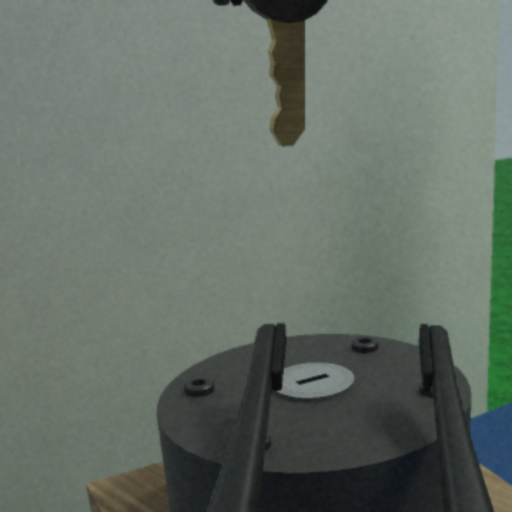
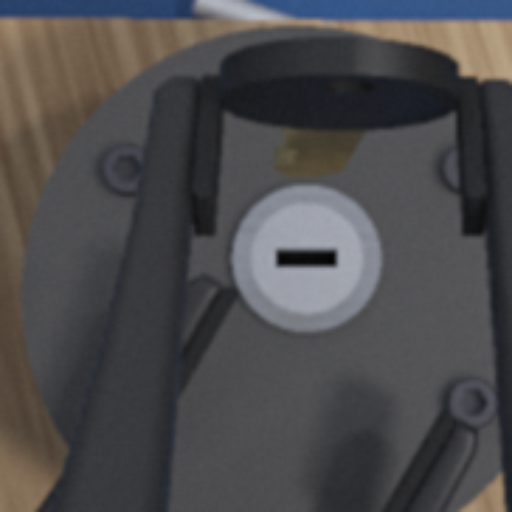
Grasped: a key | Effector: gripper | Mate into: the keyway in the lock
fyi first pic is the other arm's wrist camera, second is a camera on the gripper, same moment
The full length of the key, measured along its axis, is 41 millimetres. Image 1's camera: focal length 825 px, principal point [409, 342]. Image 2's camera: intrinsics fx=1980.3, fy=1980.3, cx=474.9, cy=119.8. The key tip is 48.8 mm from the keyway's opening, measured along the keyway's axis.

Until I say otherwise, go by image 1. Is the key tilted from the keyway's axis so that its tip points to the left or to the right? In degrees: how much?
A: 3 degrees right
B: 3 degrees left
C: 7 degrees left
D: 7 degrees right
B
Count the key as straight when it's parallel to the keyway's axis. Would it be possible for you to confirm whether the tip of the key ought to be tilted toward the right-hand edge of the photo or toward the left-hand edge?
It ought to be tilted toward the right-hand edge.
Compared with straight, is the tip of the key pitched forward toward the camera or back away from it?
The tip is pitched forward toward the camera.
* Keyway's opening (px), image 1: [312, 379]
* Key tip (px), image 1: [285, 145]
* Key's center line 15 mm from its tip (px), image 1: [285, 61]
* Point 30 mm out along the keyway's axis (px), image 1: [304, 241]
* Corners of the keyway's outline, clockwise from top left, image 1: [294, 381], [325, 373], [330, 376], [299, 385]
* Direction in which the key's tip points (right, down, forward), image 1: [-0.04, 0.94, 0.34]
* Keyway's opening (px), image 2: [307, 258]
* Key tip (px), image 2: [301, 167]
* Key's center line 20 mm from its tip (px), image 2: [324, 118]
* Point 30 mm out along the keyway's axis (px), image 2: [317, 213]
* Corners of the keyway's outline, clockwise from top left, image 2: [275, 249], [338, 249], [338, 266], [275, 267]
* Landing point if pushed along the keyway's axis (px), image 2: [287, 249]
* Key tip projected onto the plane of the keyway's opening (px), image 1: [300, 380]
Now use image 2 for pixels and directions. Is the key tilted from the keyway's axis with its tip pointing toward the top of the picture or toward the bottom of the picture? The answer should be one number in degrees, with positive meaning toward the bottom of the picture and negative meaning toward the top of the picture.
0
